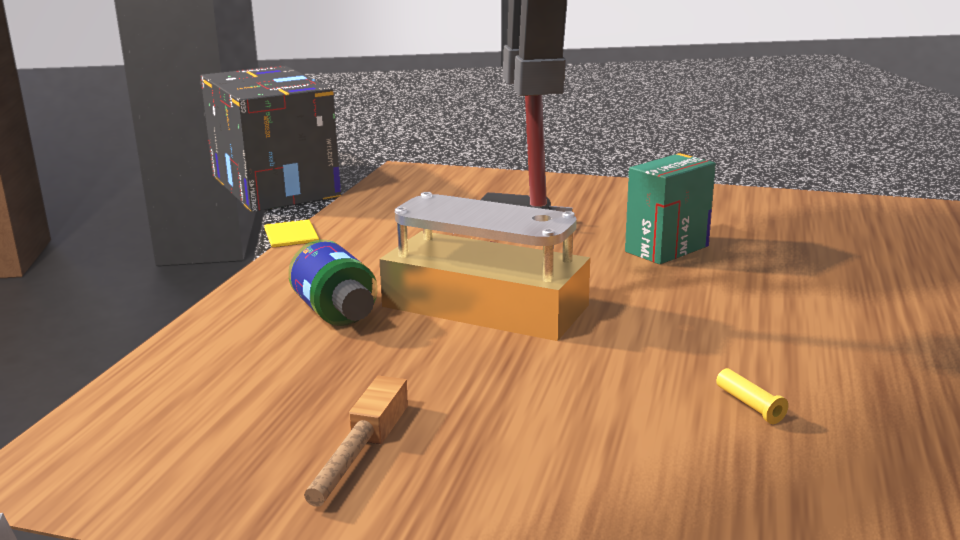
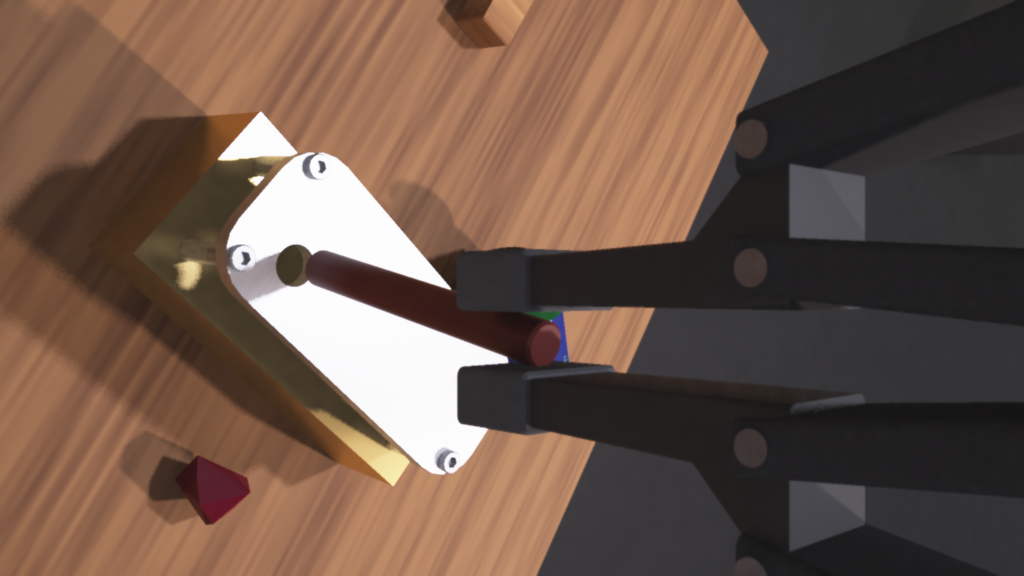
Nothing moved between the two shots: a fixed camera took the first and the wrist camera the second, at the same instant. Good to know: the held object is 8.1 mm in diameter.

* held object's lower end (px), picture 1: (538, 204)
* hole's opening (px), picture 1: (541, 218)
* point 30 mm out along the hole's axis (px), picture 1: (542, 157)
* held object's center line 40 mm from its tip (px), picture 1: (534, 121)
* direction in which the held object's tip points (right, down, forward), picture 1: [0.06, 0.96, 0.29]
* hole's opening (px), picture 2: (295, 265)
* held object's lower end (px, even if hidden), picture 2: (320, 267)
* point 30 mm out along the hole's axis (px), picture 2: (378, 278)
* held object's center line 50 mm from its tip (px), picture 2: (480, 323)
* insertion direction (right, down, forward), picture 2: [-0.69, -0.10, 0.72]
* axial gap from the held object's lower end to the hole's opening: 6.9 mm
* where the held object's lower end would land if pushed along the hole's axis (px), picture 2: (303, 265)
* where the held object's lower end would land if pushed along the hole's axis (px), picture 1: (538, 218)
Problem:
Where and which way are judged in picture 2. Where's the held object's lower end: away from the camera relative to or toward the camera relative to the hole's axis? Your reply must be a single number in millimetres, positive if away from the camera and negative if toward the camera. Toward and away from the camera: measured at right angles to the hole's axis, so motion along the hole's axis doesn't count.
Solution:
1.8
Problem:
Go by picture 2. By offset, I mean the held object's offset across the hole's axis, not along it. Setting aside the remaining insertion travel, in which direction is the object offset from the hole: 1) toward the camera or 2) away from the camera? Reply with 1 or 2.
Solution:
2
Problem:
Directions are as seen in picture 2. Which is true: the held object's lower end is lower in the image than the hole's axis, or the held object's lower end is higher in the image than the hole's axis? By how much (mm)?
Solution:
higher, 0.3 mm
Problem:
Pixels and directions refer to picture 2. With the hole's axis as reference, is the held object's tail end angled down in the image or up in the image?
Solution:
down
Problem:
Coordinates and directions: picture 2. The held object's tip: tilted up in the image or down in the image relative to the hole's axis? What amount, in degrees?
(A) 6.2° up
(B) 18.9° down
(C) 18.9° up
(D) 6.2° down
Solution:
A
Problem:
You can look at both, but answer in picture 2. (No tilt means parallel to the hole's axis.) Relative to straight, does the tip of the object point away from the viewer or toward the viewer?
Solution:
toward
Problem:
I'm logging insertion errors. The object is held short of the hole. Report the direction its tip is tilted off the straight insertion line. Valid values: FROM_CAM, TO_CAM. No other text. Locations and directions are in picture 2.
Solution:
TO_CAM
